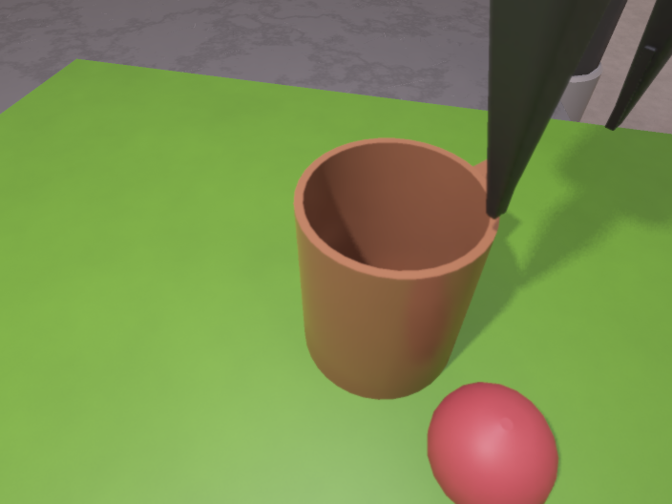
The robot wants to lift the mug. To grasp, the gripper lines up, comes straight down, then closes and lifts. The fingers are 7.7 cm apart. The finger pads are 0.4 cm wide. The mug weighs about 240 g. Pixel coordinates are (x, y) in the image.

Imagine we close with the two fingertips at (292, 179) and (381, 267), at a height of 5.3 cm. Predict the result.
It's held firmly, and lifts cleanly.
